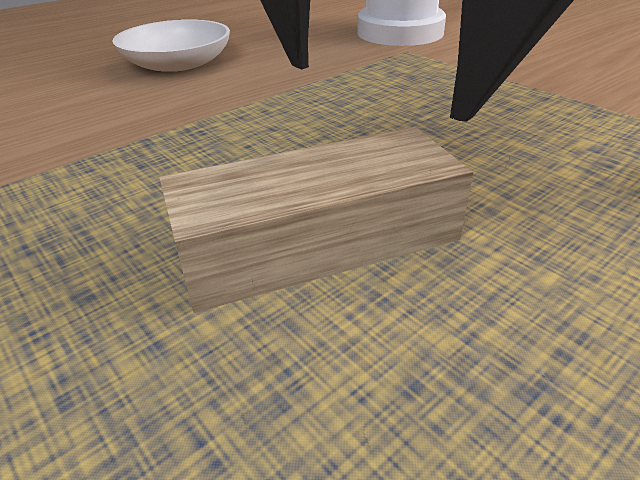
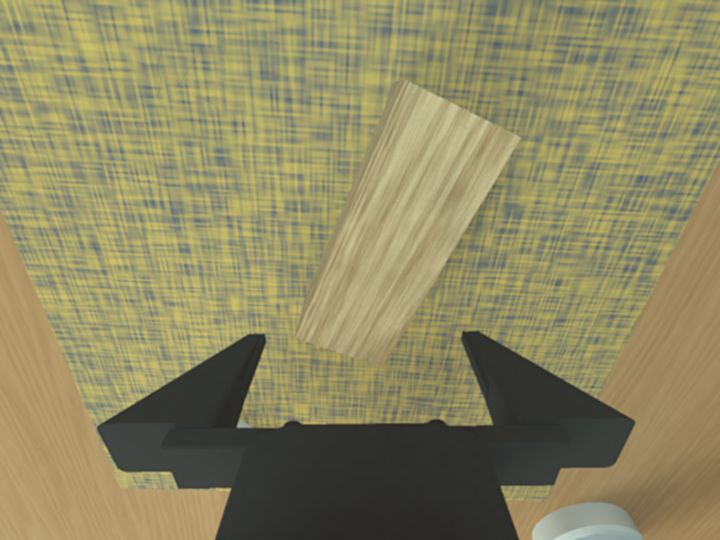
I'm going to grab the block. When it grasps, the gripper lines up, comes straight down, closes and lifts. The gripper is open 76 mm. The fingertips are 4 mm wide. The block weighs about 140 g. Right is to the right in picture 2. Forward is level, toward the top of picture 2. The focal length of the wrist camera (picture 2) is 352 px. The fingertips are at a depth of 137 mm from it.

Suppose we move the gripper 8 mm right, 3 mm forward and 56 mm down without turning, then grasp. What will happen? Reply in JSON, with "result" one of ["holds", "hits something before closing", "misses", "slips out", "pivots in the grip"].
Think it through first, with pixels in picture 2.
Open fingertips: (304, 265) and (449, 263)
Their height above the table: 17 mm
Way in: clear.
The fingers overlap it by 20 mm from their tips.
Width at the pads: 56 mm
Once gripped, the pads press on it about 25° from head-on.
Weight: about 140 g
Center of mass: (388, 236), 18 mm horizontally from the middle of where it's gripped
The pads can hold that.
Answer: {"result": "holds"}

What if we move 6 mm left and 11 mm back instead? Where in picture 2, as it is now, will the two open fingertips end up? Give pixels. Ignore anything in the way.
(253, 358) and (441, 356)

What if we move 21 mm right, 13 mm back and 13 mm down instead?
(323, 341) and (496, 339)
